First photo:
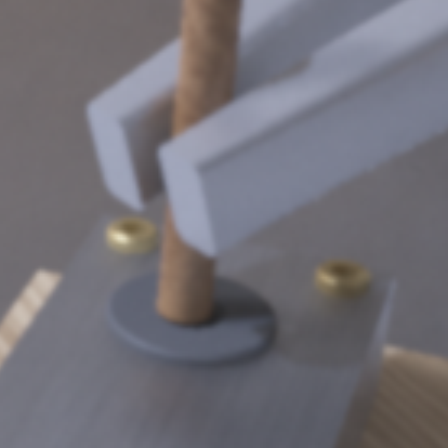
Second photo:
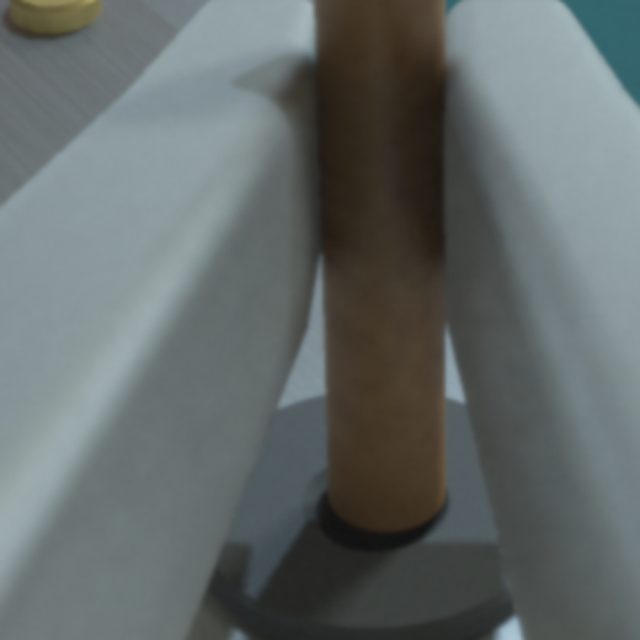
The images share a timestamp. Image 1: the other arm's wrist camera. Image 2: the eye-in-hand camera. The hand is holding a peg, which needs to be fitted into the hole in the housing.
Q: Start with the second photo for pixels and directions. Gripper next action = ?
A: Move the peg 1 mm left and 1 mm closer to the camera. Then slide it straight in.
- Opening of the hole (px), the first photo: (191, 311)
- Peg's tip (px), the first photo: (184, 309)
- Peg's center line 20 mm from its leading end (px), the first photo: (198, 156)
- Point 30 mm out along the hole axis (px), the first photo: (214, 77)
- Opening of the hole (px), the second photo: (375, 501)
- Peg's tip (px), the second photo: (387, 492)
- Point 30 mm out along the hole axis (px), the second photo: (365, 17)
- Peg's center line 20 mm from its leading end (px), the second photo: (382, 182)
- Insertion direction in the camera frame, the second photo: [0.00, 0.83, 0.55]
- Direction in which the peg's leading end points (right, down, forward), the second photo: [0.00, 0.83, 0.55]
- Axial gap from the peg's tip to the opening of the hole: 0 mm
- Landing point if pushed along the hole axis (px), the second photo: (387, 494)
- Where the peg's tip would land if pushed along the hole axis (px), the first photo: (184, 310)
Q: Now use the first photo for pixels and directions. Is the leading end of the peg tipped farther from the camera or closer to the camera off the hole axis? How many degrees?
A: 0 degrees
